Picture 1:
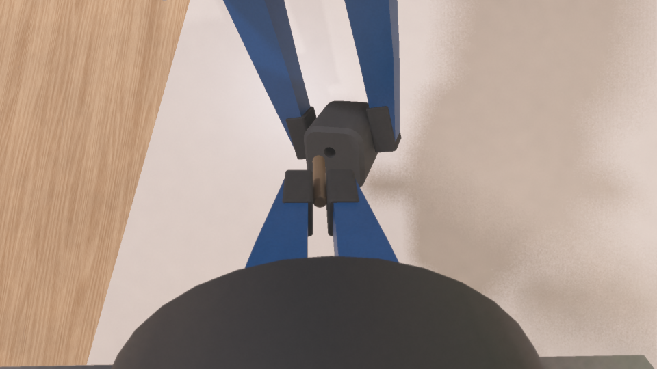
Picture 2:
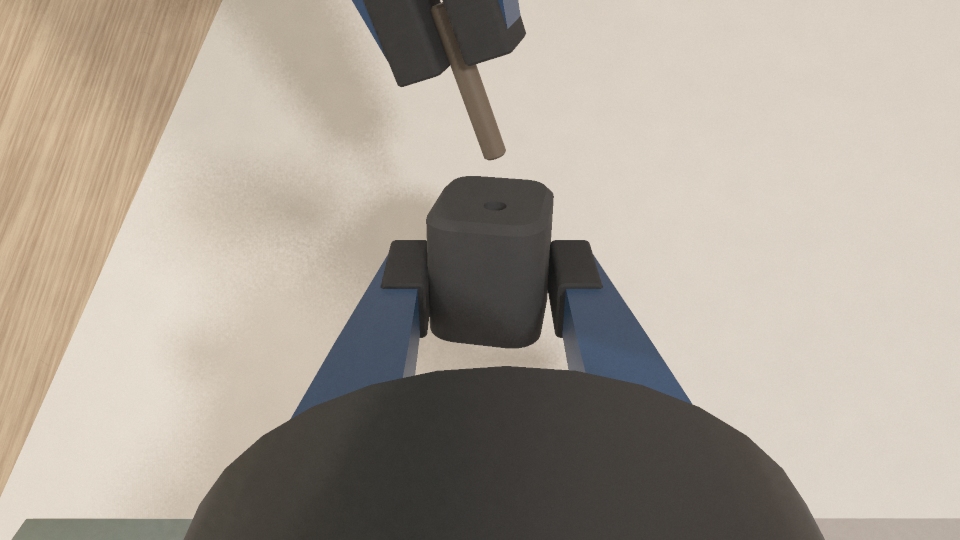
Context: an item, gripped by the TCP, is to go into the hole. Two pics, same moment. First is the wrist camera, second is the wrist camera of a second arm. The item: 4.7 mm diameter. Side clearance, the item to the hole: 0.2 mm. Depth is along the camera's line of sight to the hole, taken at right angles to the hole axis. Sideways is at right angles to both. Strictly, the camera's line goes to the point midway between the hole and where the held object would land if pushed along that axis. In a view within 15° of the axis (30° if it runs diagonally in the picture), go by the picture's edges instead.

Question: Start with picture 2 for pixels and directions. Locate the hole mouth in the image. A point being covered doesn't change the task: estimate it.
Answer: (495, 205)
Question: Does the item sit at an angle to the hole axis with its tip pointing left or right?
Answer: Right
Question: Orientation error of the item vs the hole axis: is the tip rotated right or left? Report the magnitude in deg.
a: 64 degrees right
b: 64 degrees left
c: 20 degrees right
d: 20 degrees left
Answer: c
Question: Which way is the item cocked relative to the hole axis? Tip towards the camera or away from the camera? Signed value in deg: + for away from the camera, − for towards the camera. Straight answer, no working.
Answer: -1
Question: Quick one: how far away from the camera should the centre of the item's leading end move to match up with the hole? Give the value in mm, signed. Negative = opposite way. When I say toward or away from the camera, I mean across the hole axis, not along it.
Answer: +3.0
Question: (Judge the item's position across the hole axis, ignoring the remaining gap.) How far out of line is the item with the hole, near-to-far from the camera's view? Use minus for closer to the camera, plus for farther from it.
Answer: -3.0 mm
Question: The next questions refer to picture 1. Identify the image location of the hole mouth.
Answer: (329, 152)
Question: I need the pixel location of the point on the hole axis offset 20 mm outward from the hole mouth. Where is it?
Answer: (313, 177)
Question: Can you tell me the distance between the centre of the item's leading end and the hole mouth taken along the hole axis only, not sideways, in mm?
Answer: 12.2 mm
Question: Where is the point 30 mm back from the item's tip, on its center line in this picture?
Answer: (320, 201)
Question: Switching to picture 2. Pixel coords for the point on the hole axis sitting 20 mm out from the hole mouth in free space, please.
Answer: (496, 113)
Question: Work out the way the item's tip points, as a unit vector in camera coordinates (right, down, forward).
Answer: [0.34, 0.84, 0.42]
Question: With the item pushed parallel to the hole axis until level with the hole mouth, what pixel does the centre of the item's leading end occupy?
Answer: (494, 211)
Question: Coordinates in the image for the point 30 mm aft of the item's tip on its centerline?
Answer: (442, 6)
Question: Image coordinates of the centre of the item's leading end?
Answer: (495, 156)
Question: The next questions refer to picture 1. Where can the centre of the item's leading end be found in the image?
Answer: (318, 160)
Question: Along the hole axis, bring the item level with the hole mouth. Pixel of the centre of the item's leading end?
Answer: (328, 146)
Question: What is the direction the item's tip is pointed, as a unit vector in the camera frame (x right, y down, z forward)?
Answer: [-0.03, -0.49, 0.87]
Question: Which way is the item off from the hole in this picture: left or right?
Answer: left
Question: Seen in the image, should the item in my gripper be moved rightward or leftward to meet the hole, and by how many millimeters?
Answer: Rightward, 2.0 mm
